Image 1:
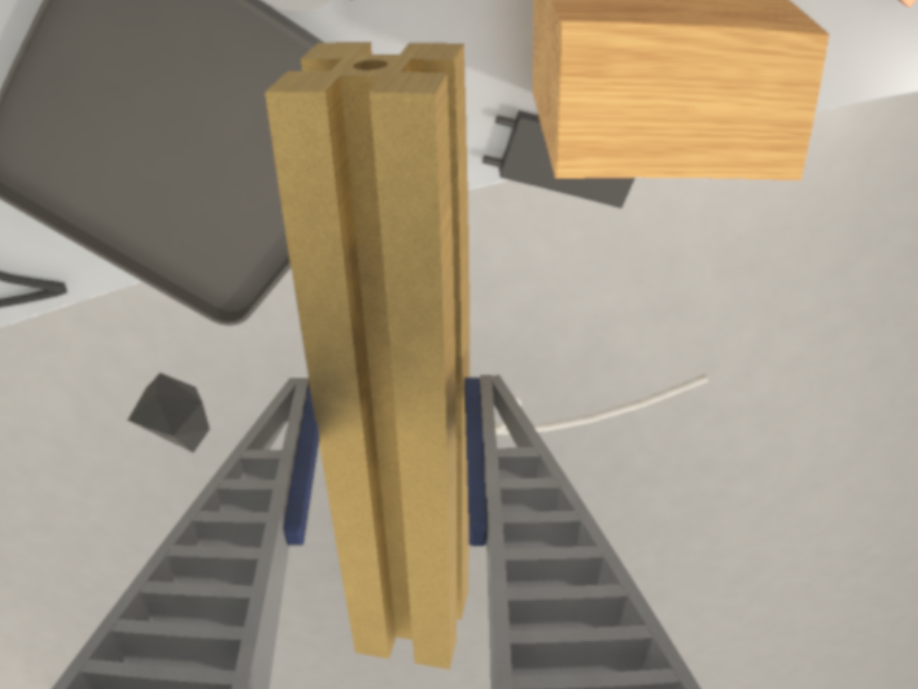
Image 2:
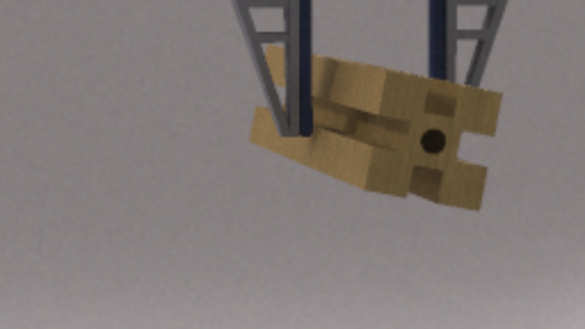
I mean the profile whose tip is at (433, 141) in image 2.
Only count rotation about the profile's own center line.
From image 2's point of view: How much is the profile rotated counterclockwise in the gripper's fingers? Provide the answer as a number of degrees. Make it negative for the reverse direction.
-11.5

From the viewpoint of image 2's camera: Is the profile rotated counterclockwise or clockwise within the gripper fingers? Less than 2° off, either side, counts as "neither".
Clockwise

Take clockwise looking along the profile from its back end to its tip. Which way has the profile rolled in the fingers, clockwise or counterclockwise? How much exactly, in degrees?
11.5° counterclockwise
